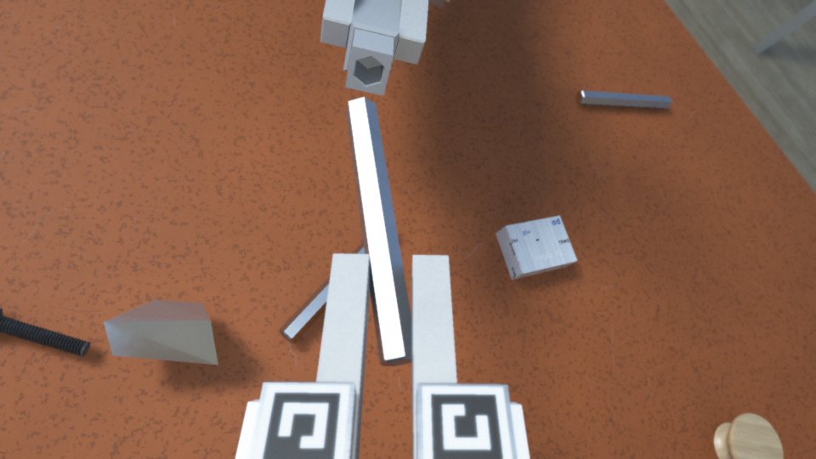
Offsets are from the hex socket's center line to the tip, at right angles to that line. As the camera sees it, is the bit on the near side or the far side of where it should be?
the far side
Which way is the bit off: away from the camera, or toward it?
away
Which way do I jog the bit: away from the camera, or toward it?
toward
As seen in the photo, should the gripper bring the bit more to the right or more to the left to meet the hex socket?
It should bring it more to the right.
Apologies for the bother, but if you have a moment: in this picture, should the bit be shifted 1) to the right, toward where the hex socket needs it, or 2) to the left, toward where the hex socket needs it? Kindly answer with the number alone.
1
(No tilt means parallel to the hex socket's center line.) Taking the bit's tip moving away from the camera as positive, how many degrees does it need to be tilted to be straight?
20°
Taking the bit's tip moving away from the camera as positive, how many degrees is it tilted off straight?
-20°
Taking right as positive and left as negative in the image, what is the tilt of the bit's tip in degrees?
-12°
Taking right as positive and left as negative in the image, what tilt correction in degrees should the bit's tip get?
12°
